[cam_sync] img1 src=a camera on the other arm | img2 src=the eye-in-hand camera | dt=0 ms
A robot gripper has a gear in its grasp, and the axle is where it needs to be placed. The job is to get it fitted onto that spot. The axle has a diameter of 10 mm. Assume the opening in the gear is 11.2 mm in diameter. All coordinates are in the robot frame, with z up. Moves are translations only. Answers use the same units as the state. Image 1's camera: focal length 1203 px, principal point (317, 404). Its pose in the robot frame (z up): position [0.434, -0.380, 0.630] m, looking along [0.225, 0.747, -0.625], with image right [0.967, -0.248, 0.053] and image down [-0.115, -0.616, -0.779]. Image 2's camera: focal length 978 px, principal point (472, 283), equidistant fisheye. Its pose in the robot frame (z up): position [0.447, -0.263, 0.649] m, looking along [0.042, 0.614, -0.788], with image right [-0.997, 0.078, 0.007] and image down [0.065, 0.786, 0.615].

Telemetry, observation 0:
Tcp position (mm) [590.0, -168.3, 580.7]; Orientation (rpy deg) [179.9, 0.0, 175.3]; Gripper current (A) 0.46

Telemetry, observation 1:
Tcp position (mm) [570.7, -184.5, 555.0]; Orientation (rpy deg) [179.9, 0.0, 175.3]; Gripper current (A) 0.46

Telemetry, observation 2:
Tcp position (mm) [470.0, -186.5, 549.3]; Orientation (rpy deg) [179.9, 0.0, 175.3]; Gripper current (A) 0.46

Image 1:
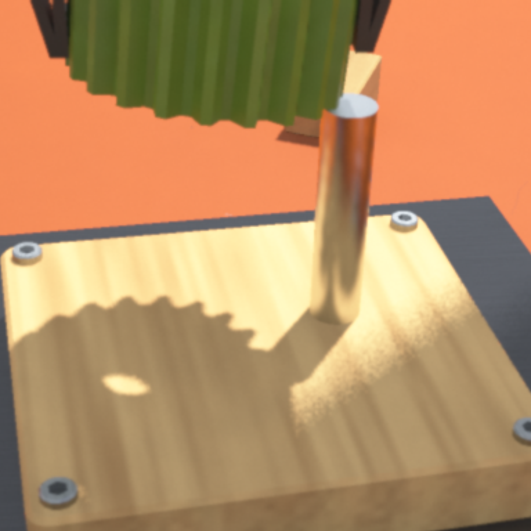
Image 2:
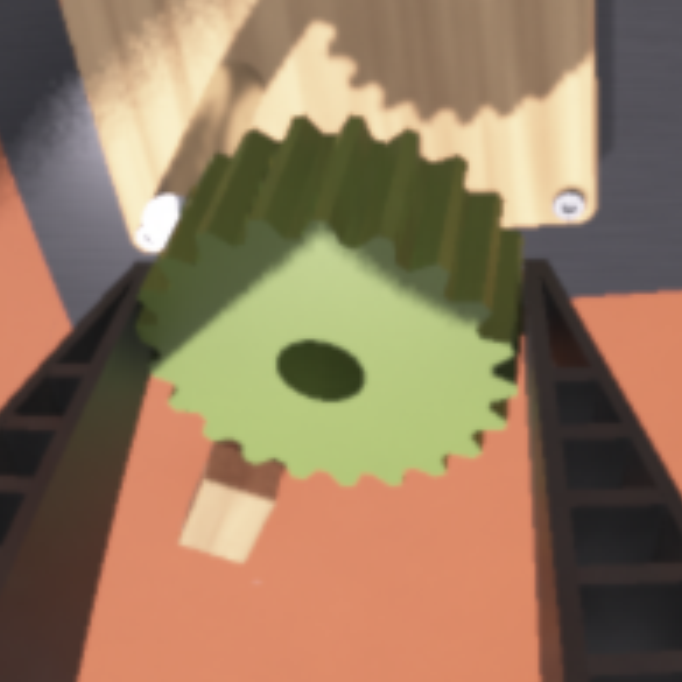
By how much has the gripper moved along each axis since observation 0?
[-120.0, -18.2, -31.4]
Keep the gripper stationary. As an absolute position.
[470.0, -186.5, 549.3]
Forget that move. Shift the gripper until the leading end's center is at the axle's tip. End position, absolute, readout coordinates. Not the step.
[494.7, -191.6, 544.9]
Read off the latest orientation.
[179.9, 0.0, 175.3]
